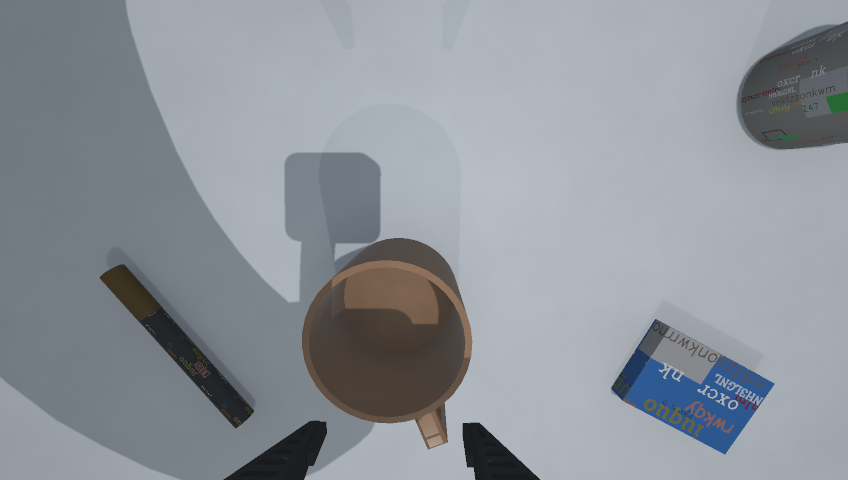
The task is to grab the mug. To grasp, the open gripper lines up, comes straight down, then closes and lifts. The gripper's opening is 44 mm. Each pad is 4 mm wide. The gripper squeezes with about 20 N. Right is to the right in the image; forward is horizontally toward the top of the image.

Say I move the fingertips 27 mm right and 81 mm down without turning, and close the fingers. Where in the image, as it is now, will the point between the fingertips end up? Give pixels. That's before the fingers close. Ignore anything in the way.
[458, 335]

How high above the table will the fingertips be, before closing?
72 mm

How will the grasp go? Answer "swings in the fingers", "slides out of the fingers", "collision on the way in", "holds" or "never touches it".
holds
